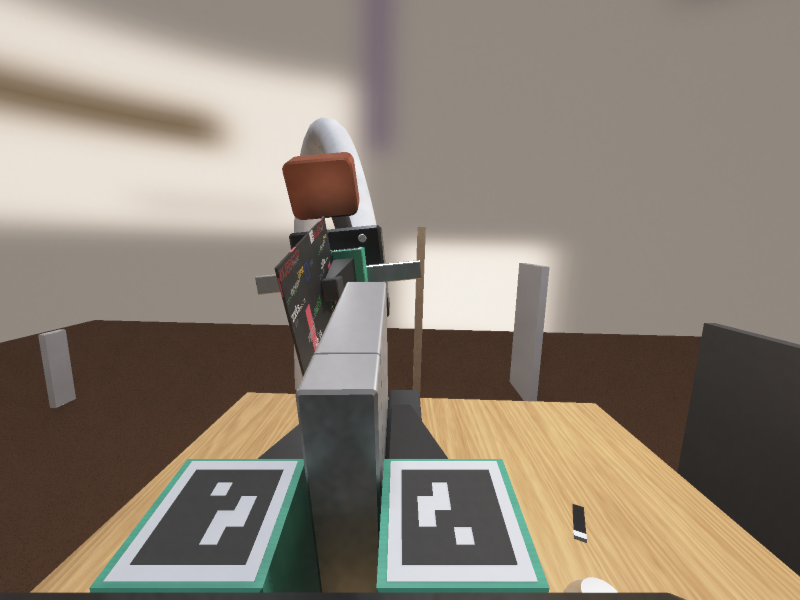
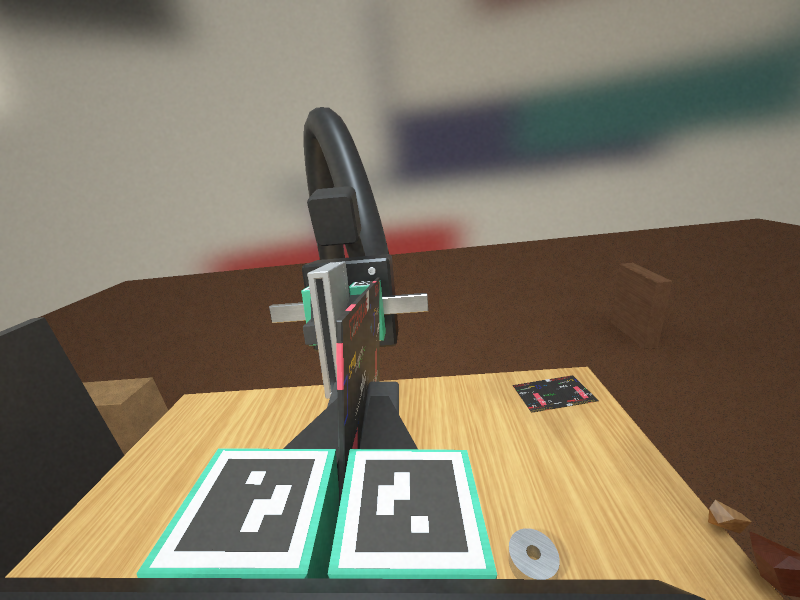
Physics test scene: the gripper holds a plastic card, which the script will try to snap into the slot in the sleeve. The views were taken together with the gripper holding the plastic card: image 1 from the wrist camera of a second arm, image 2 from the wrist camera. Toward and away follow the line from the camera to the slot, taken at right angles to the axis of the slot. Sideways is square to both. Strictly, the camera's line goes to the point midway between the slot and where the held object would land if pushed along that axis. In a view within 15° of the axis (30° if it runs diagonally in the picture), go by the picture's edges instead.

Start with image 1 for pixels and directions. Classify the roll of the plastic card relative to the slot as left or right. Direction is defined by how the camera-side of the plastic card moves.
left
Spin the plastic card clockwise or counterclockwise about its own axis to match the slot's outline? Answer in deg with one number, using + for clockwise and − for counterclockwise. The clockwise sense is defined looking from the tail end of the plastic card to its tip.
-5
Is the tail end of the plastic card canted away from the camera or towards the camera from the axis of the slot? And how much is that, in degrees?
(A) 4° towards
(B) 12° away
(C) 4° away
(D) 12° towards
A
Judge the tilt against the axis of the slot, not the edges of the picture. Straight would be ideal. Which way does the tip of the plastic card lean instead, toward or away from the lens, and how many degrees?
Away from the lens, 4°
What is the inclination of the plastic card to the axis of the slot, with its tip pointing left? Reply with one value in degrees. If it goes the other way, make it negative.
-3
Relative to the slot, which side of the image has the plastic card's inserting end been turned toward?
Right
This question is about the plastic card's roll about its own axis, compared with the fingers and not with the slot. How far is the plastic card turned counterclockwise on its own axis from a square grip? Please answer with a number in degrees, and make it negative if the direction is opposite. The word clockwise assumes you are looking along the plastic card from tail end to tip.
0
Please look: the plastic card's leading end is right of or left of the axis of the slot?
left
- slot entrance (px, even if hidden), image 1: (370, 390)
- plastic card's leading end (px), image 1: (295, 344)
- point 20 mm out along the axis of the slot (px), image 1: (374, 354)
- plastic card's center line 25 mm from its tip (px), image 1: (310, 311)
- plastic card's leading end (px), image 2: (378, 344)
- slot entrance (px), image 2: (326, 338)
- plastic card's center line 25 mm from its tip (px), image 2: (373, 365)
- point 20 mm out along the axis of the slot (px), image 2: (315, 353)
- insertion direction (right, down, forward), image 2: [0.02, -0.21, 0.98]
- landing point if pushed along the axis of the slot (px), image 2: (382, 328)
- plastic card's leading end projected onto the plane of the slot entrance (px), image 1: (271, 383)
